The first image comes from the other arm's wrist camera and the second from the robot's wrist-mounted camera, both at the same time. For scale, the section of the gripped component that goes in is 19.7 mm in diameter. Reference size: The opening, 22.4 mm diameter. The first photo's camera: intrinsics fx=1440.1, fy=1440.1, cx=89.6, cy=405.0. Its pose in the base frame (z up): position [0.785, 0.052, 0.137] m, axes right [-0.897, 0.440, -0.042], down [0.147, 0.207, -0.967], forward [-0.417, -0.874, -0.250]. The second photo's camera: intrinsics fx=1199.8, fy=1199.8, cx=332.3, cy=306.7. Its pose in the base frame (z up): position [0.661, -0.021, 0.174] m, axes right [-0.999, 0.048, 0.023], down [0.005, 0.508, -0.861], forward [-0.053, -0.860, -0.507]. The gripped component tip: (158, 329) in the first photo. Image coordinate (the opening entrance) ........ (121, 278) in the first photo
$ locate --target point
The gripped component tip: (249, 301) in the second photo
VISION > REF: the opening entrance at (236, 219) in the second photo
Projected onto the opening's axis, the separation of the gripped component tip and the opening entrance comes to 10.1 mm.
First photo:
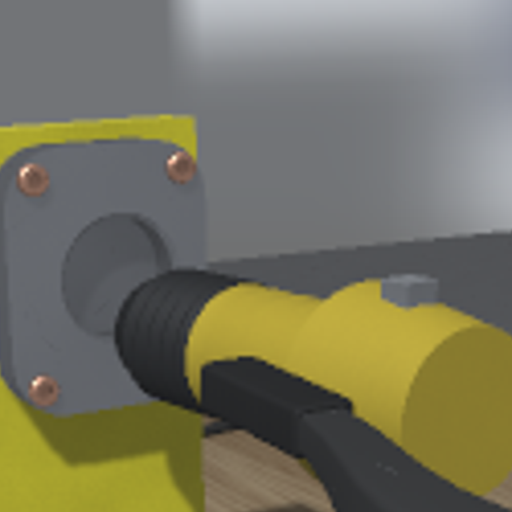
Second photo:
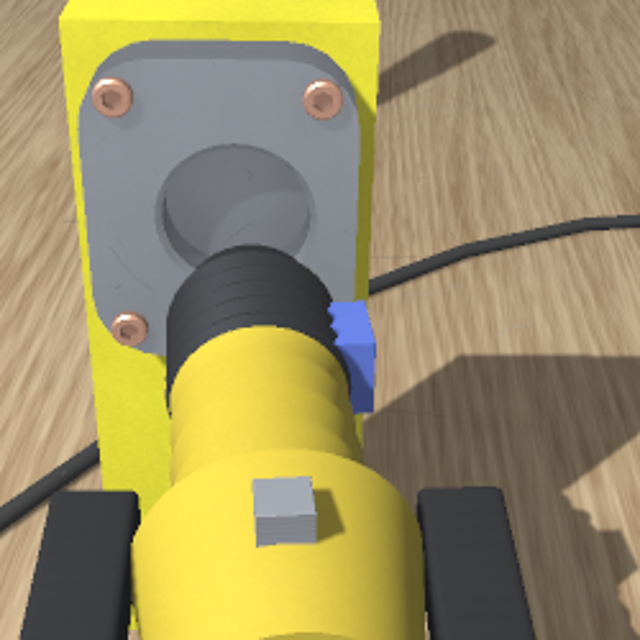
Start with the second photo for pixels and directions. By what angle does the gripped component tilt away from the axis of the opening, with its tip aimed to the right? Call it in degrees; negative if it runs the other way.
-5
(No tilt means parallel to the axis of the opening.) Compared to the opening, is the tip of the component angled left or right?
Left.
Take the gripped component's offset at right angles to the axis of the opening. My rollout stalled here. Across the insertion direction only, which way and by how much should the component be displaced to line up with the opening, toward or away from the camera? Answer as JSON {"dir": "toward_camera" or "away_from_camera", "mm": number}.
{"dir": "toward_camera", "mm": 8.1}
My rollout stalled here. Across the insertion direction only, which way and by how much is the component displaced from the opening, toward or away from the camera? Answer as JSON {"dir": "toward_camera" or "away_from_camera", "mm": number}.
{"dir": "away_from_camera", "mm": 8.1}
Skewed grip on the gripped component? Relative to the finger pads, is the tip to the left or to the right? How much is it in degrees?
4 deg left
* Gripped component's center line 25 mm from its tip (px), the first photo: (239, 351)
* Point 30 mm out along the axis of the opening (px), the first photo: (201, 301)
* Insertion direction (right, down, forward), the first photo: [-0.42, -0.21, 0.88]
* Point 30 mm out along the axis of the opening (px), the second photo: (226, 322)
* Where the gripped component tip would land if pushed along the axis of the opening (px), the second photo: (251, 268)
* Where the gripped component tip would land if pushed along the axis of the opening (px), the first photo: (133, 321)
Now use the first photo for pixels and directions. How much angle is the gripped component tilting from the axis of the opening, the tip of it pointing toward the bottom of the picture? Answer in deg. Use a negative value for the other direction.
2
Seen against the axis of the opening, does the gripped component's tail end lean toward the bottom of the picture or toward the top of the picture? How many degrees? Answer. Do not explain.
2 deg up
